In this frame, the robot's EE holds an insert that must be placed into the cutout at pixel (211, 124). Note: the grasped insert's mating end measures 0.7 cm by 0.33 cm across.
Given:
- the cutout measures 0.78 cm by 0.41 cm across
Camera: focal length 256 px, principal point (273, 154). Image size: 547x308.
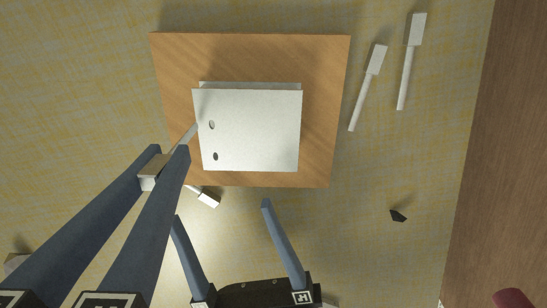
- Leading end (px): (196, 126)
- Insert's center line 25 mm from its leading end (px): (184, 140)
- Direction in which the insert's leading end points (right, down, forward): [0.05, -0.48, 0.88]
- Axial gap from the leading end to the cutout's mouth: 5 mm
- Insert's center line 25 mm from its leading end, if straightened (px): (185, 141)
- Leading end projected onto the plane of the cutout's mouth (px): (198, 123)
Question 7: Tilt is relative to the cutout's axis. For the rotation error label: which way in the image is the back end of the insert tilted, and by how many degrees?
Left, 2°
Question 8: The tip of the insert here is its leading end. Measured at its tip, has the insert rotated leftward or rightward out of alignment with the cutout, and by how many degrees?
Rightward, 2°
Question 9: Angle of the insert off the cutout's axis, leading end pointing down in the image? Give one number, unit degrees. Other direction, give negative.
1
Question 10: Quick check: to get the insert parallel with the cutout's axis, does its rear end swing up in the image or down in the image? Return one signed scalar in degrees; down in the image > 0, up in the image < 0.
1
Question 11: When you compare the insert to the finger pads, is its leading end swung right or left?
Right
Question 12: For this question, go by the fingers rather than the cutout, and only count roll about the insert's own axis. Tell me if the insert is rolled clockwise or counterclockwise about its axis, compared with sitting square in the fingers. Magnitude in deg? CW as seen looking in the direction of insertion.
Unclear from this view: somewhere between 5° clockwise and 23° counterclockwise. I'd look again from closer, or from another side.
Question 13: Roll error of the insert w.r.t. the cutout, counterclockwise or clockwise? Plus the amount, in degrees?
Can't tell exactly from this view: probably between 13° clockwise and 14° counterclockwise. A closer look or another angle would help.
